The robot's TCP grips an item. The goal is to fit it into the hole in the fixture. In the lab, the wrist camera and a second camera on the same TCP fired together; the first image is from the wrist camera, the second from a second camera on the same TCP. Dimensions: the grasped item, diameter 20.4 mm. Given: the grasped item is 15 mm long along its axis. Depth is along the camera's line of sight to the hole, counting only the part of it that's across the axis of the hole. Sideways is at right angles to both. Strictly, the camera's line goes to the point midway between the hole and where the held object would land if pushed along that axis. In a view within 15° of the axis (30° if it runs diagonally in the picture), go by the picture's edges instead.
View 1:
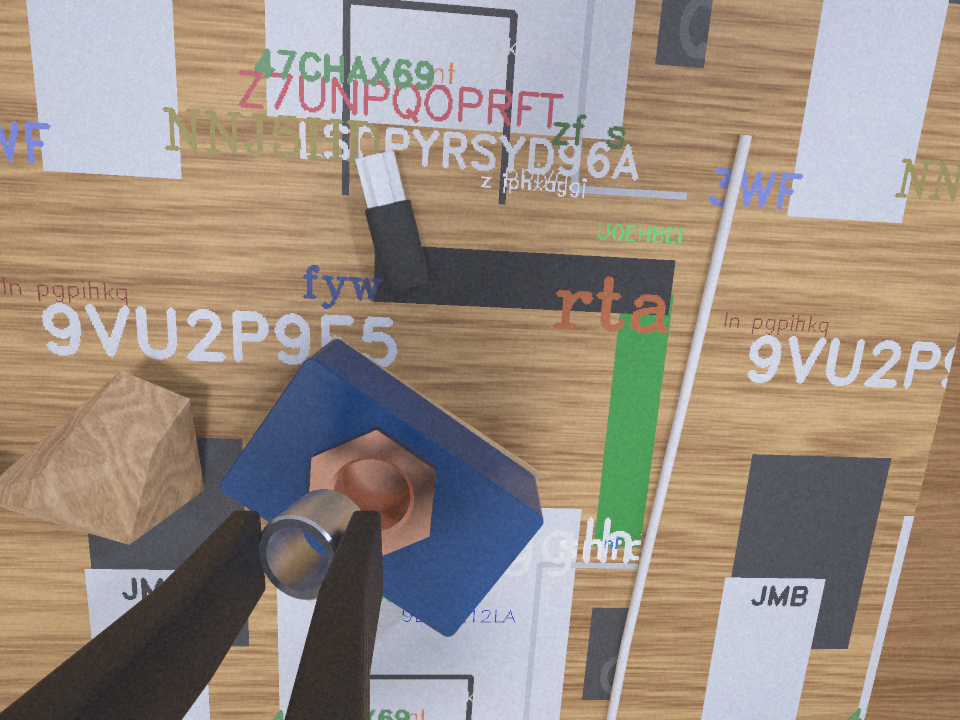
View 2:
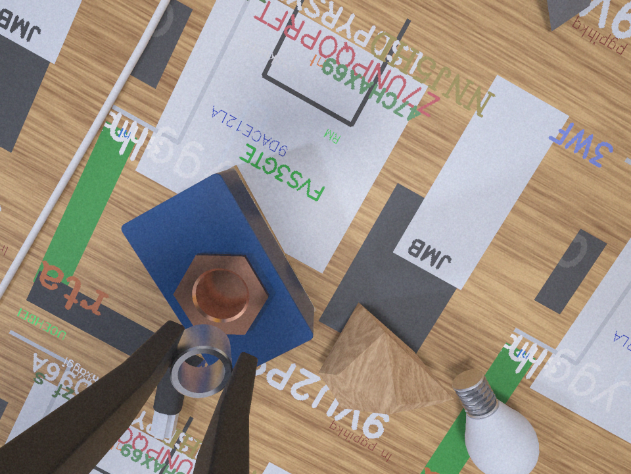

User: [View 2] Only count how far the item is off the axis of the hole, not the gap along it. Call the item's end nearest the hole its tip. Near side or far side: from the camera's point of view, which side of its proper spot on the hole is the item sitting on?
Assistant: Far side
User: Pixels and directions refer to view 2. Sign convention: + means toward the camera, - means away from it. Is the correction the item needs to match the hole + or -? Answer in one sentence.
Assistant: The correction is +.
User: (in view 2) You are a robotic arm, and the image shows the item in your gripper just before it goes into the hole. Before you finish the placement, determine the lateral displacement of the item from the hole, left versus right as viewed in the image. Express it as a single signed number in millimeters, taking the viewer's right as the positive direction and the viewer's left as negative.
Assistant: +4.6 mm
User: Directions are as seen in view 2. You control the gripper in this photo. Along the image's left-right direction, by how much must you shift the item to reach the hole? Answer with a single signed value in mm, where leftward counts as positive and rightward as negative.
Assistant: +4.6 mm
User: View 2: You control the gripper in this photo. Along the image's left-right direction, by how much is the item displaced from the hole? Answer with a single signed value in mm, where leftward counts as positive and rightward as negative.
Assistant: -4.6 mm
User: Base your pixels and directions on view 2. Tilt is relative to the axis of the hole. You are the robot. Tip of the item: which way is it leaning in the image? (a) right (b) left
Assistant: b
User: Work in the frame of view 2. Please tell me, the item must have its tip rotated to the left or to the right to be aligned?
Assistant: To the right.
